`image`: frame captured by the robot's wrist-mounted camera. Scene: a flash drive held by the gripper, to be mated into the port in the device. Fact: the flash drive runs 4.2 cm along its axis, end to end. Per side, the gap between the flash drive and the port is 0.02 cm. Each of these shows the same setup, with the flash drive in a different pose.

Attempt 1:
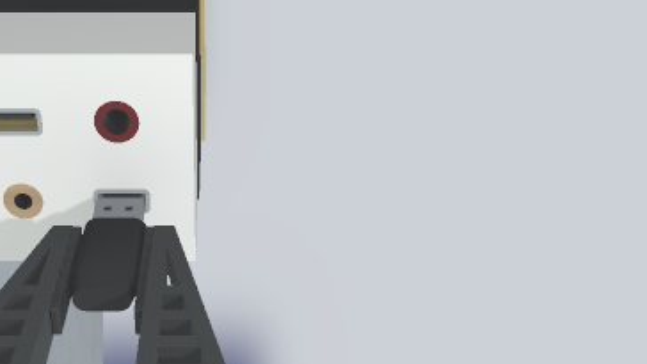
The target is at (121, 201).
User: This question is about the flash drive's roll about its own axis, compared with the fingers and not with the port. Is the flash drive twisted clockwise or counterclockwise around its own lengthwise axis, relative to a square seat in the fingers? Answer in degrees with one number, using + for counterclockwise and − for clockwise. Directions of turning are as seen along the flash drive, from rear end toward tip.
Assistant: 0
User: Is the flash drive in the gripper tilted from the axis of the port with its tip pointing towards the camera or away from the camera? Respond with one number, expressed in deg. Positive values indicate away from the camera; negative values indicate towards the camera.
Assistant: 0
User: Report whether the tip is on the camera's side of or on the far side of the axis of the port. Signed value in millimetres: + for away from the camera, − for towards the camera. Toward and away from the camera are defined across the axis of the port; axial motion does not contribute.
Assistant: 0
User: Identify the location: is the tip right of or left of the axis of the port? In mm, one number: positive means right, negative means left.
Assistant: 0
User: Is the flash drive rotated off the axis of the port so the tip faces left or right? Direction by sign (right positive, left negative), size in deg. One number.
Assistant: 0

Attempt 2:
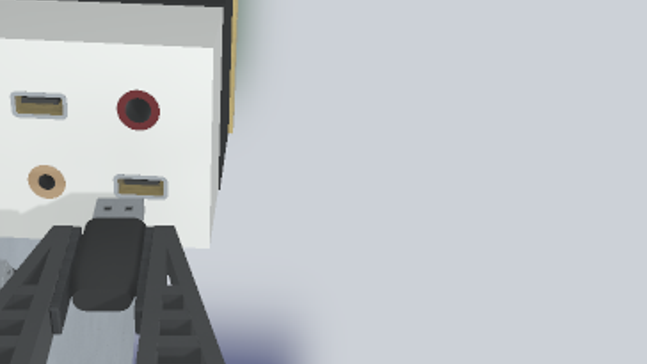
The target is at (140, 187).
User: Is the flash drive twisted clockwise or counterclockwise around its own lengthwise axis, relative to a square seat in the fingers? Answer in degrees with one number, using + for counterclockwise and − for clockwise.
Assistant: 0
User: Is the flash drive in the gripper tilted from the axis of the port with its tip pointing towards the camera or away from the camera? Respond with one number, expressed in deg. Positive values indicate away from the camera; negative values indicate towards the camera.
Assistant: 2
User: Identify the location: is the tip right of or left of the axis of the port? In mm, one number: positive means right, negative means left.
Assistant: -3
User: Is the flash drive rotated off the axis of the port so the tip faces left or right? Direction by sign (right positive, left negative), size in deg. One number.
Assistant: -4

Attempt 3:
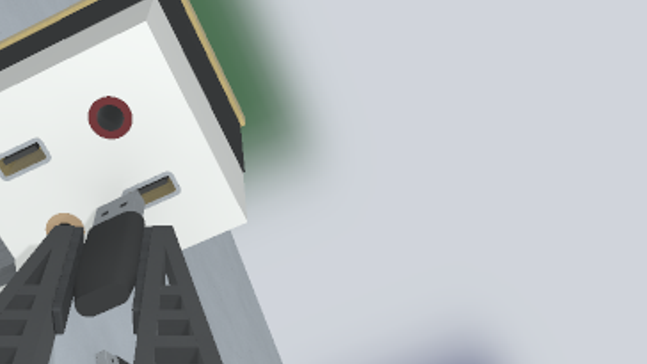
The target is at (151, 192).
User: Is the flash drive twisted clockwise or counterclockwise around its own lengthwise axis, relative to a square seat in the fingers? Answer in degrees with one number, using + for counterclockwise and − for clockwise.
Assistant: 27
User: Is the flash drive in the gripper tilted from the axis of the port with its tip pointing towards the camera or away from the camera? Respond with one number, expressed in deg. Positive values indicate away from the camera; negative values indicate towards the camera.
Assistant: -5
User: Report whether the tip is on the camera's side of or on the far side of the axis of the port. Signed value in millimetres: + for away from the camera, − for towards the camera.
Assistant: 4
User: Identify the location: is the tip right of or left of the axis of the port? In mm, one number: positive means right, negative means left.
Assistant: -7
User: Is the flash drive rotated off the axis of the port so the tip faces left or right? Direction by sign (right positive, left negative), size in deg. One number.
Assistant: -1

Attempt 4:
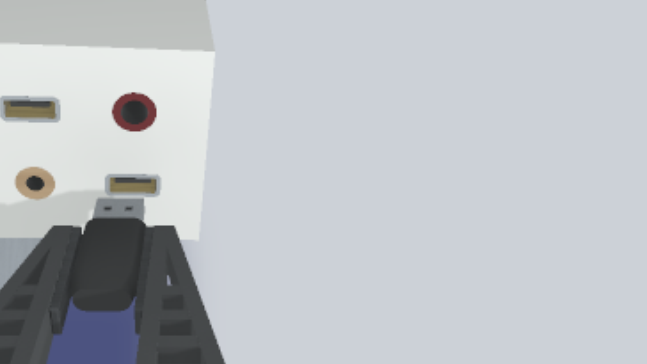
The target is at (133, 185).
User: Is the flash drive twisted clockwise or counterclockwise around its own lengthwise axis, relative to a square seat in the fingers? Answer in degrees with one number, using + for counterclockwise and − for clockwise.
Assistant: 0
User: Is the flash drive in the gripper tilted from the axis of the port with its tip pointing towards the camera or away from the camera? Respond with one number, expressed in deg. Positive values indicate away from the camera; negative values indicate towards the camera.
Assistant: 7
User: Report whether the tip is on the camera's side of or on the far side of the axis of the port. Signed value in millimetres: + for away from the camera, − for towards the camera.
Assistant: 0
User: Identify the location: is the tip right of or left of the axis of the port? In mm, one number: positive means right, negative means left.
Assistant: -3
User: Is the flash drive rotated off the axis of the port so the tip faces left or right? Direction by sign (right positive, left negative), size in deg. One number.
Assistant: 5

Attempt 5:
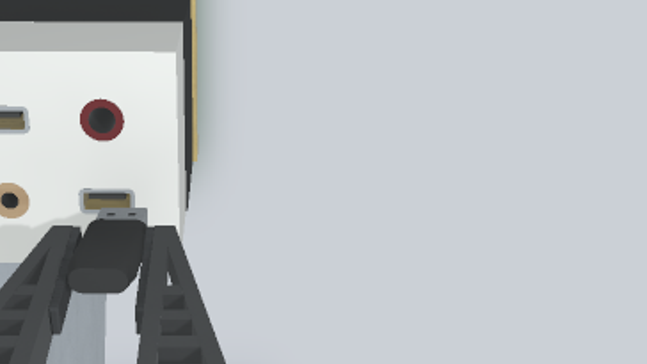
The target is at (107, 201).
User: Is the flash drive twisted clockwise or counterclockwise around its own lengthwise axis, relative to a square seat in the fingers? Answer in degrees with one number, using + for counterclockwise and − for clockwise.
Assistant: 0
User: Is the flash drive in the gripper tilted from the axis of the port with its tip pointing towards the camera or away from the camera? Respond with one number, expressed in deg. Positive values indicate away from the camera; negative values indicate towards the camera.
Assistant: 5
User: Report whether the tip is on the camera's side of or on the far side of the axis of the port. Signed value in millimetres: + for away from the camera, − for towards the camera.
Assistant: 0
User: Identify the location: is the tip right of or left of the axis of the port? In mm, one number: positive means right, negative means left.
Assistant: 5
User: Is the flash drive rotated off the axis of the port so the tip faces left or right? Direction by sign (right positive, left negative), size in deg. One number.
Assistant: 3

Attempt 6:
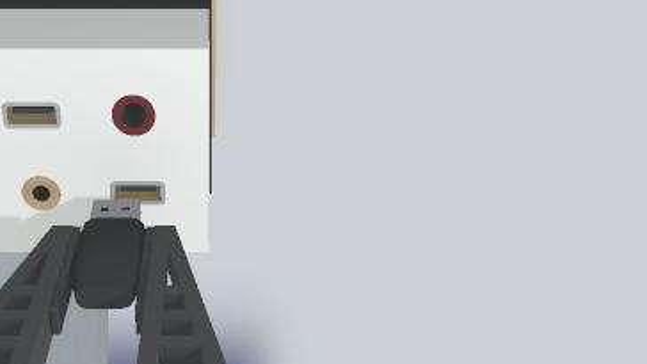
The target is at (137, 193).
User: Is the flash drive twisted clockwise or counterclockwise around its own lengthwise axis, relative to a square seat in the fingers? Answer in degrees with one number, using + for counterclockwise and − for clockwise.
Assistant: 0
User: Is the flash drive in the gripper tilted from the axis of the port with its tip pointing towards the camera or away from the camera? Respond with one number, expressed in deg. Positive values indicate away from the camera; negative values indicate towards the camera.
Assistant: 2
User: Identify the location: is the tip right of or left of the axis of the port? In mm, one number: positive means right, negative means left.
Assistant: -5
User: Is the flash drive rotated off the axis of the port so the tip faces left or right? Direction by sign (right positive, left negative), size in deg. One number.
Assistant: -2

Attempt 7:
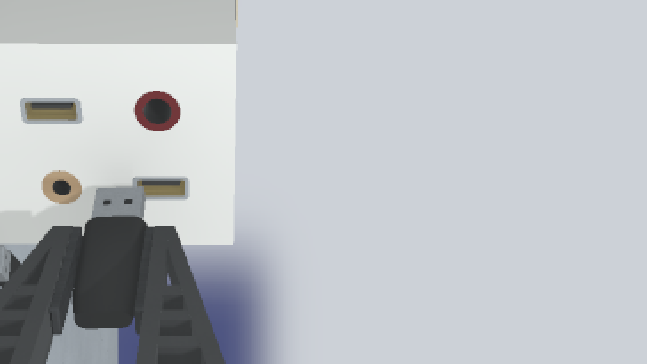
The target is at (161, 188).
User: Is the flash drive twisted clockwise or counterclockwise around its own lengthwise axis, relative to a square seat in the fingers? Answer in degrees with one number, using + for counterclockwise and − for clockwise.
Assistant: 4
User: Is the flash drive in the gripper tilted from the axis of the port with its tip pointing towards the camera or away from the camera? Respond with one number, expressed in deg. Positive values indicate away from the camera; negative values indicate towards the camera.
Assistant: -7
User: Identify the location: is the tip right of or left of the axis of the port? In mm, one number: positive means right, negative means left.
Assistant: -10

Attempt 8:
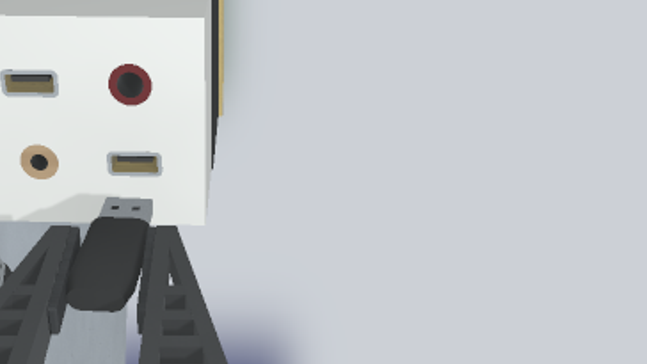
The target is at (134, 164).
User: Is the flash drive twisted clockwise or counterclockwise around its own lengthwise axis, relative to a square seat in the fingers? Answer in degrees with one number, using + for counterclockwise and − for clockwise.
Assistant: 0
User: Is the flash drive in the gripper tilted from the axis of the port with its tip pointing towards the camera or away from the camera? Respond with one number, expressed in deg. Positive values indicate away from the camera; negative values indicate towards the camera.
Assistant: -1
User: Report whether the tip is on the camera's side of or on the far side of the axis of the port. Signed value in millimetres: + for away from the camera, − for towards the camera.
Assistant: 5
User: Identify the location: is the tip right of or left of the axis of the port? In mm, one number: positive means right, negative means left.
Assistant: 2
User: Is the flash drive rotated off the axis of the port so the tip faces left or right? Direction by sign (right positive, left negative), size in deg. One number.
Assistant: 2
